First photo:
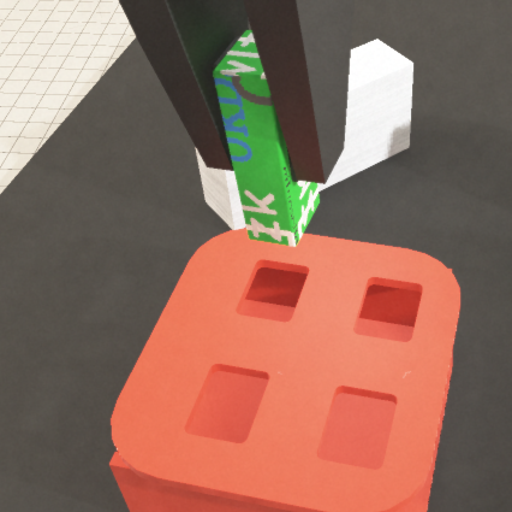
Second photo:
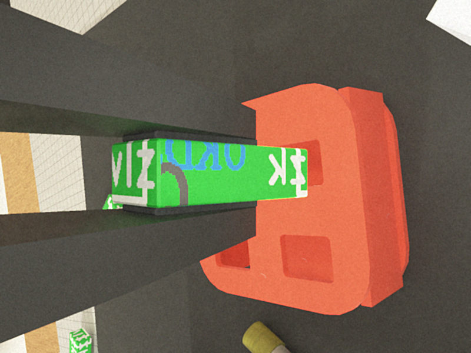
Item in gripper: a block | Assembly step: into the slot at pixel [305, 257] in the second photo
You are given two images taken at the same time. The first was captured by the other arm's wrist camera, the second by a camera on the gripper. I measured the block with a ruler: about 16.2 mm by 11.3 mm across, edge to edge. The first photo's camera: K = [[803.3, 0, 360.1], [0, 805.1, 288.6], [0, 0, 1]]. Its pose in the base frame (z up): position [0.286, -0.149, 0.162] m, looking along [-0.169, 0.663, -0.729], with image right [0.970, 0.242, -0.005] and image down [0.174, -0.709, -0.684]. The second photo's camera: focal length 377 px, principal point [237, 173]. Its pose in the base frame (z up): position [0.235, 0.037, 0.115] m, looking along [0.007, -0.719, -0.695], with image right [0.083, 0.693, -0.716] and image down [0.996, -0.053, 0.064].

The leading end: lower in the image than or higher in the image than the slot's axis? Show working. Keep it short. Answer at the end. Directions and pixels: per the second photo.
Leading end at [281, 173], slot at [305, 257]
Gap along the axis ≈ 15.5 mm
Pushed straight in, it lands at [316, 169]
Its miss has a component of 83.1 px up in the image
Scale that way ≈ 3.52 px/mm
Offset = 83.1 / 3.52 = 23.6 mm
Answer: higher
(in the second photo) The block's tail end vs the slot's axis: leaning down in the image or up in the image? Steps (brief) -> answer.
Leading end at [281, 173]
30 mm back along its center line: [185, 173]
If it were straight, that would be at [184, 182]
The difference has a component of 8.9 px up in the image
At about 5.01 px/mm, that's 8.9 / 5.01 = 1.8 mm
Its tail end leans asin(1.8 / 30) = 3° that way, so its leading end points down in the image
Answer: up
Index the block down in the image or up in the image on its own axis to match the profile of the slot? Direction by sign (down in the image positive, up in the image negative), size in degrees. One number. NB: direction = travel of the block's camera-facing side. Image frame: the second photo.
-5
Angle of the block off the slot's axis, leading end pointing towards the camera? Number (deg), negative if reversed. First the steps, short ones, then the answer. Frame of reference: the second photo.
Leading end at [281, 173]
30 mm back along its center line: [185, 173]
If it were straight, that would be at [184, 182]
The difference has a component of 2.6 px closer to the camera
At about 3.15 px/mm, that's 2.6 / 3.15 = 0.8 mm
Its tail end leans asin(0.8 / 30) = 2° that way, so its leading end points farther from the camera
Answer: -2
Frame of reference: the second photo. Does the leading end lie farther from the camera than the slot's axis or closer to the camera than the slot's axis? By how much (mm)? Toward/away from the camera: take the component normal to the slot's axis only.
11.9 mm closer
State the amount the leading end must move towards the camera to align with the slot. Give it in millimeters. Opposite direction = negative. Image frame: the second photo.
-11.9
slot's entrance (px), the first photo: [389, 308]
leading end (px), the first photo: [285, 220]
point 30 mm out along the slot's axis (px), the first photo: [392, 208]
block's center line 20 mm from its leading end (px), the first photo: [272, 146]
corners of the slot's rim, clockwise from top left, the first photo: [368, 275], [424, 284], [410, 343], [351, 333]
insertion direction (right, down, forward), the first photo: [0.00, 0.68, 0.73]
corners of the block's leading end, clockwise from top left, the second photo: [258, 153], [306, 151], [306, 195], [258, 192]
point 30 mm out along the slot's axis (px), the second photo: [230, 285]
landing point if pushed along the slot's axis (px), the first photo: [289, 269]
